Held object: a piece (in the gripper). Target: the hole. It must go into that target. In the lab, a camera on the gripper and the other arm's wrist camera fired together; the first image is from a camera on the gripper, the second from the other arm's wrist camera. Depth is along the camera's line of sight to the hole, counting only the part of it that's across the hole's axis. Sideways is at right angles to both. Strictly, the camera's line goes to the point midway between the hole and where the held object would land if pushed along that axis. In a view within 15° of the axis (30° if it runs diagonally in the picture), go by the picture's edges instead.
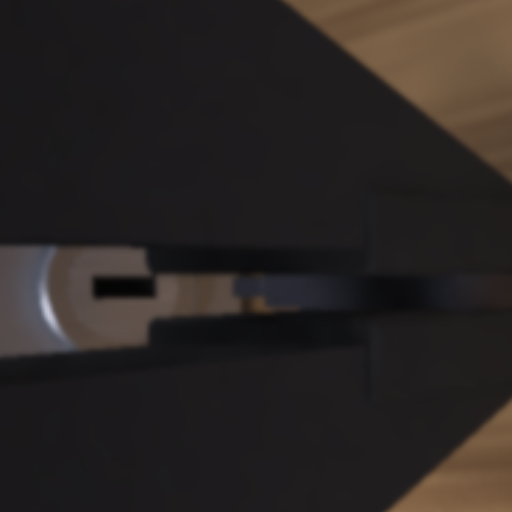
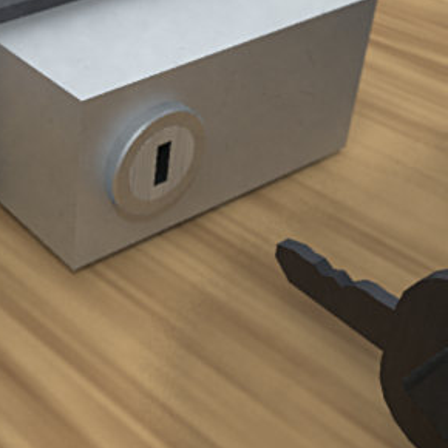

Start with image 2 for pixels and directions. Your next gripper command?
It's lined up and straight, so slide it straight in.

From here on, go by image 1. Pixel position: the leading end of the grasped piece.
[241, 287]

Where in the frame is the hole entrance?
[124, 287]

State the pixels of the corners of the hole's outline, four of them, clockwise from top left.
[91, 275], [156, 275], [156, 298], [92, 299]

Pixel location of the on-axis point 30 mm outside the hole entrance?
[273, 289]

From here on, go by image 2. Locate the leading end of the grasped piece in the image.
[281, 247]

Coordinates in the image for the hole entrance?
[162, 163]

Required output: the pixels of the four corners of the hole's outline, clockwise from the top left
[157, 145], [171, 139], [167, 180], [153, 186]

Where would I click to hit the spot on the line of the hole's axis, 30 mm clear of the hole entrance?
[314, 271]

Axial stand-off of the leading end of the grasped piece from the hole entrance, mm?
24 mm

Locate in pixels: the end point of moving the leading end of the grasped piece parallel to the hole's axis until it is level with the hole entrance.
[163, 163]

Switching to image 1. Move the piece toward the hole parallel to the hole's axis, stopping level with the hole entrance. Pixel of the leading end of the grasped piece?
[124, 285]
